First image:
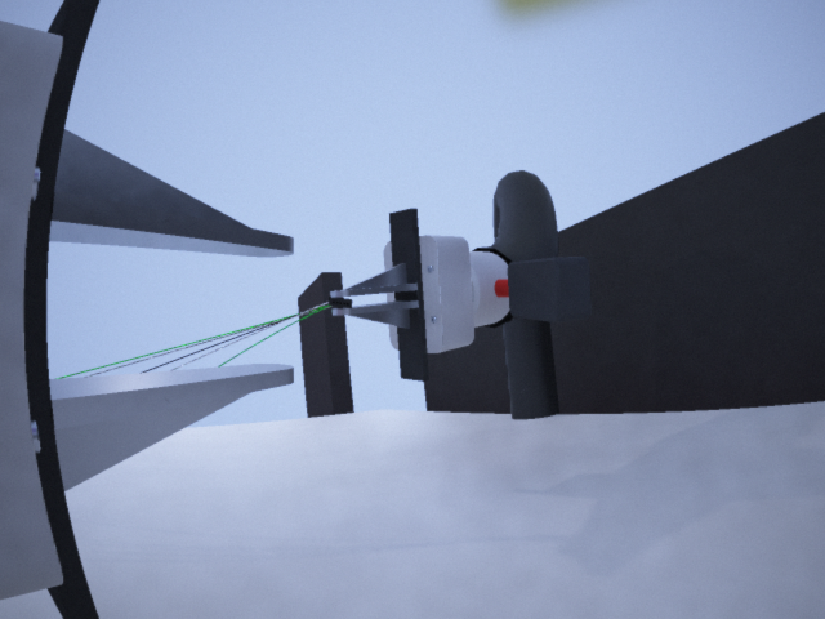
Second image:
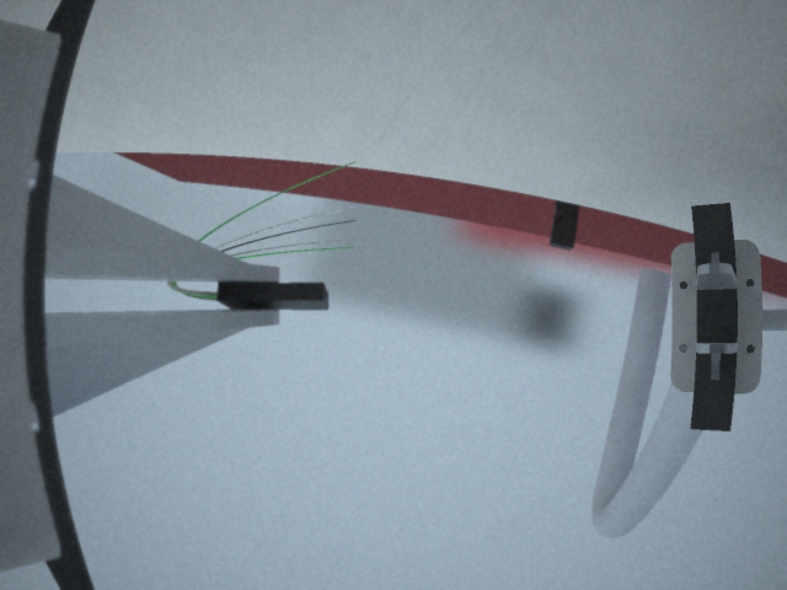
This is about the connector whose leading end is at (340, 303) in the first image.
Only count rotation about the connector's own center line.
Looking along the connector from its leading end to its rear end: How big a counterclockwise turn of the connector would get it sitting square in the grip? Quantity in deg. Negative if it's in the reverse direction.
12
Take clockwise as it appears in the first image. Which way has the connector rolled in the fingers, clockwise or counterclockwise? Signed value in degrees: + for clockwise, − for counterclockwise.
12
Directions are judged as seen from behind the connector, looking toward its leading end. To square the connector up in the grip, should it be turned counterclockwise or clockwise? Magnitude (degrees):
Clockwise, 12 degrees
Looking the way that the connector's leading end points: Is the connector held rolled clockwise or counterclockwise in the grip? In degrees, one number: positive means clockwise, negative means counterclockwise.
-12
